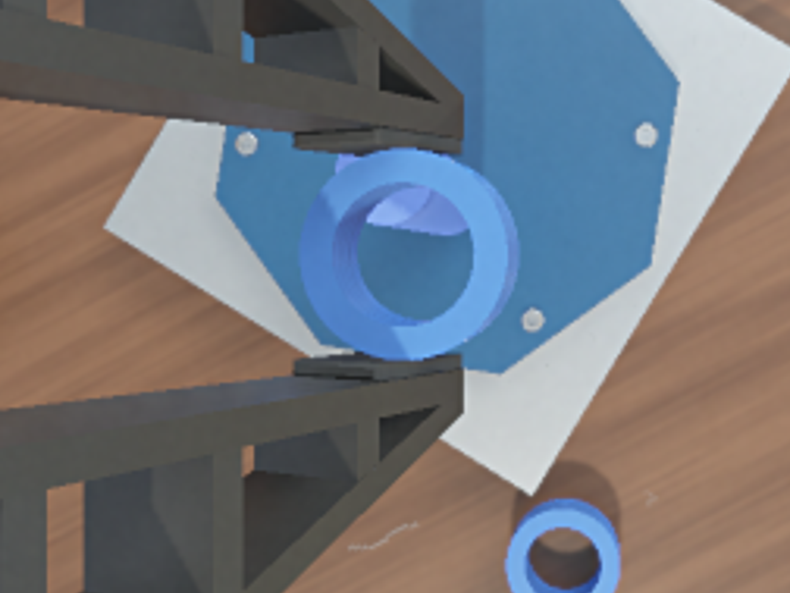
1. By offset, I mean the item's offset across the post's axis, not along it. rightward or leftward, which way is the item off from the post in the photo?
rightward
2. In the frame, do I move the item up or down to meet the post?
up
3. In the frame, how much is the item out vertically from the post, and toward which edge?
10.9 mm, toward the bottom edge
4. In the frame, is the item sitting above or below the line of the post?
Below
